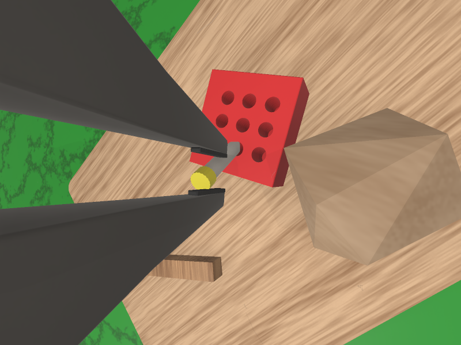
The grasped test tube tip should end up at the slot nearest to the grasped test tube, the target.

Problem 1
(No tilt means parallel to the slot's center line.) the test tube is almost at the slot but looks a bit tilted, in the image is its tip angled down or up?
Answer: its tip is angled up.
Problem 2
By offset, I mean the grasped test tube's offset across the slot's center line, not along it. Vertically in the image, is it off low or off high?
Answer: High
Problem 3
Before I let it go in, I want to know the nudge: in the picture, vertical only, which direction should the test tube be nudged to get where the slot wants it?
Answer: Down
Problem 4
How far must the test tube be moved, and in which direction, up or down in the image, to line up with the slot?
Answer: 3.6 mm down
